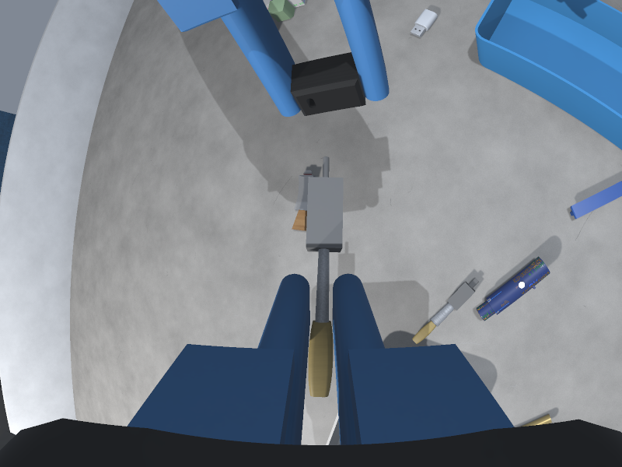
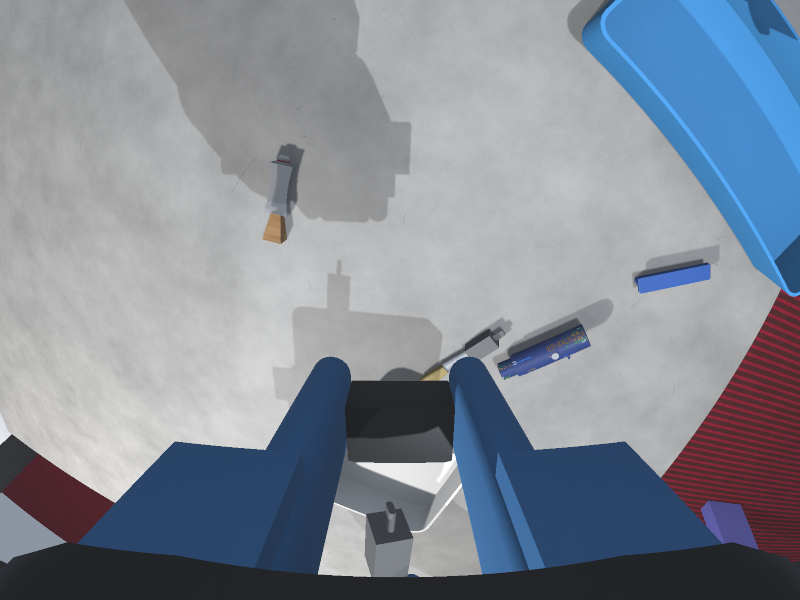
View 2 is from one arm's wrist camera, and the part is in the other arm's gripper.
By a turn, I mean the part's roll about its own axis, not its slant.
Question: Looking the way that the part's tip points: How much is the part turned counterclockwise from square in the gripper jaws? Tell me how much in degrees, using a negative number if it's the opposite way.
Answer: 0
